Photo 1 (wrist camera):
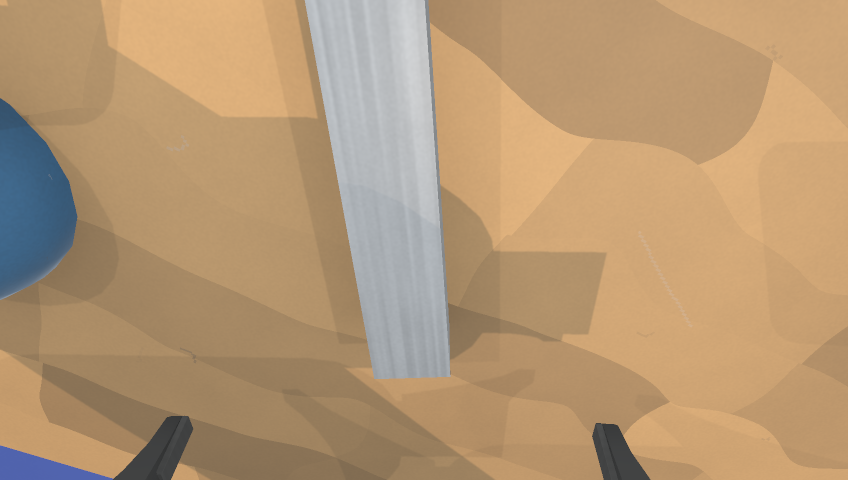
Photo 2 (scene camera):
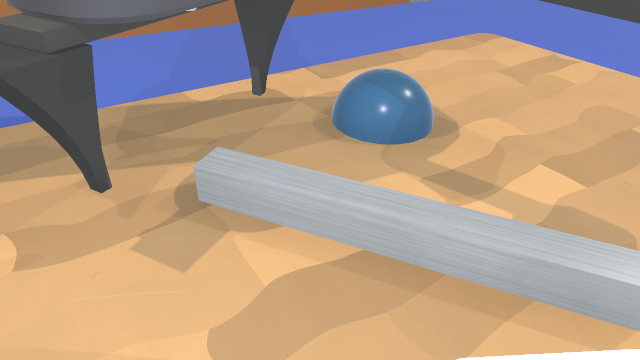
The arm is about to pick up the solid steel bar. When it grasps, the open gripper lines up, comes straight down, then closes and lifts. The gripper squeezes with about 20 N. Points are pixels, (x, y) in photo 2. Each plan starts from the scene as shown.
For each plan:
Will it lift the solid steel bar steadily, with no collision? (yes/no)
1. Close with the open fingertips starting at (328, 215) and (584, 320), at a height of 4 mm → no
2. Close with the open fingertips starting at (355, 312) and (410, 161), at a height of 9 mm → yes
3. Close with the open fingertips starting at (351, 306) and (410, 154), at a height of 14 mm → yes
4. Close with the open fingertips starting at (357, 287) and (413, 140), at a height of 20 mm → no
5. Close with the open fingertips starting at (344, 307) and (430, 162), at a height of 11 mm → yes
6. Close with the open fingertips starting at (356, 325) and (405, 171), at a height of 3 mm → yes
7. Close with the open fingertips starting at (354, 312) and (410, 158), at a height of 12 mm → yes
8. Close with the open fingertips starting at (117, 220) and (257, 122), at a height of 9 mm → no
